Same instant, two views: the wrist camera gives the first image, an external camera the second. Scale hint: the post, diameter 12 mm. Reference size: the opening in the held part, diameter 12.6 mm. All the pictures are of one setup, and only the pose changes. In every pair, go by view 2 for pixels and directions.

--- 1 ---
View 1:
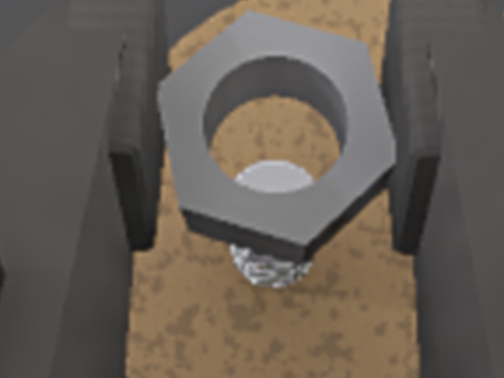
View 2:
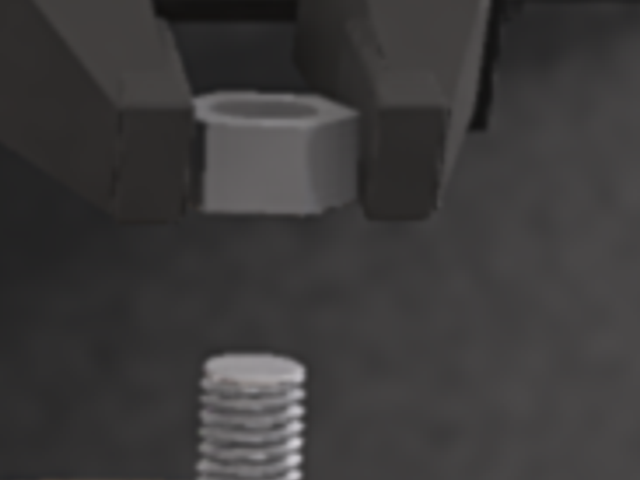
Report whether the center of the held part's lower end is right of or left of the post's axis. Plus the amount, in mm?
0 mm

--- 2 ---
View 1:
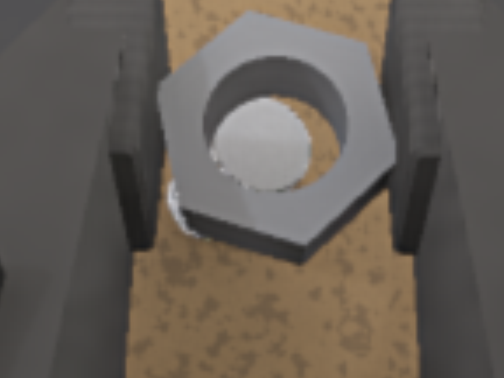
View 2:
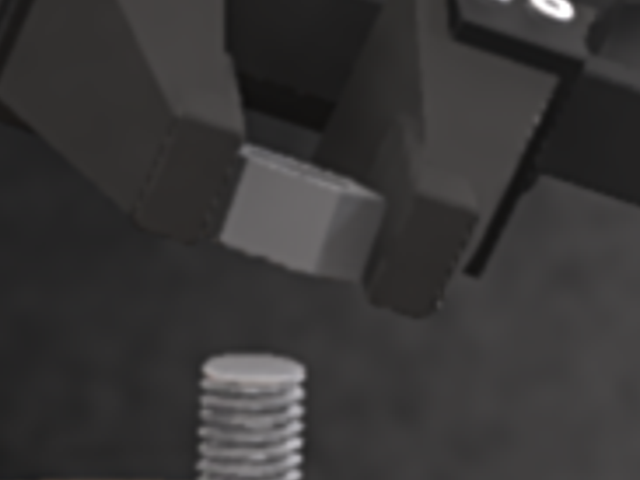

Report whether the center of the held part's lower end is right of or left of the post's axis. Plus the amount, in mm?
Right, 1 mm
